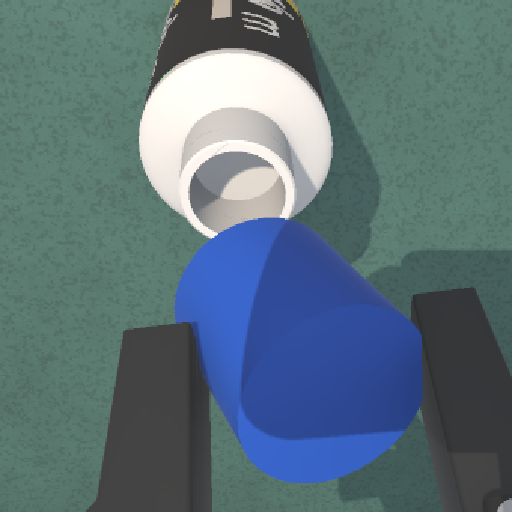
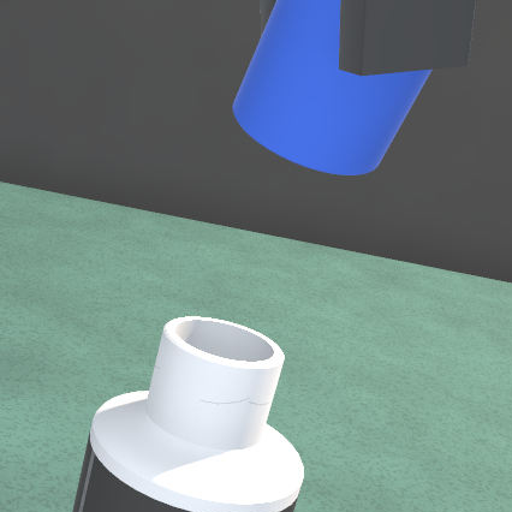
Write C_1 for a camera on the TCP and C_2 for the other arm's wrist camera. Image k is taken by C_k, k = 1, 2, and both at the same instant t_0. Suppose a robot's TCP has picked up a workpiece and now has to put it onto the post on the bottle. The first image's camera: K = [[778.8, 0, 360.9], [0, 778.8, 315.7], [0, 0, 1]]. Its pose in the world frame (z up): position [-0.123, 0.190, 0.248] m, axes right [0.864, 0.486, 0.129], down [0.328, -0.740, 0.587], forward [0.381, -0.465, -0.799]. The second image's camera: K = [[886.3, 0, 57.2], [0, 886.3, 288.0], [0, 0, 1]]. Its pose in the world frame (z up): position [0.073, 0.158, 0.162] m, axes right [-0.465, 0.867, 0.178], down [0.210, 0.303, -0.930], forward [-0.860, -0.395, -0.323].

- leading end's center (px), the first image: (259, 297)
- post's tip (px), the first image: (237, 195)
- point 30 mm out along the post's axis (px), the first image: (238, 274)
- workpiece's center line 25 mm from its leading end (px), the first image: (324, 380)
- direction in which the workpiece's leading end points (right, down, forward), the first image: [-0.45, -0.46, 0.76]
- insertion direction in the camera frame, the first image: [-0.13, -0.59, 0.80]
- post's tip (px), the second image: (224, 339)
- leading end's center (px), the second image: (305, 132)
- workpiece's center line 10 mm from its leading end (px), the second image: (330, 82)
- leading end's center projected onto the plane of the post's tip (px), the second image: (246, 350)
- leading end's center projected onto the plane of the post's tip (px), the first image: (254, 178)
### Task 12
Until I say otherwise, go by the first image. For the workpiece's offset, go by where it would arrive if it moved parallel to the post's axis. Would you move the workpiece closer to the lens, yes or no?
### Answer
No
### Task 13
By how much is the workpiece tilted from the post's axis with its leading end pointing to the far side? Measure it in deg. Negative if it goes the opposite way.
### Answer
6
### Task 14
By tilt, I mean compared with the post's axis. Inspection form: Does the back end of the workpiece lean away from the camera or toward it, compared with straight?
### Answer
The back end leans 6° toward the camera.
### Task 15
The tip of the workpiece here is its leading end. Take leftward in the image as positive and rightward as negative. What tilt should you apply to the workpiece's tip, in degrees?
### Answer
-19°
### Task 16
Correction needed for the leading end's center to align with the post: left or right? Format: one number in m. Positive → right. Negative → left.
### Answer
-0.0035
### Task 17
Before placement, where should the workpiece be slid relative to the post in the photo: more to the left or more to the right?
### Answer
It should be slid more to the left.
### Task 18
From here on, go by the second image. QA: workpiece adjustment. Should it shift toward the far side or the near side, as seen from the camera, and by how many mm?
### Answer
Far side, 2.5 mm
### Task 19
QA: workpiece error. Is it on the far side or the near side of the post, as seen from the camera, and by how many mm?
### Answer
Near side, 2.5 mm
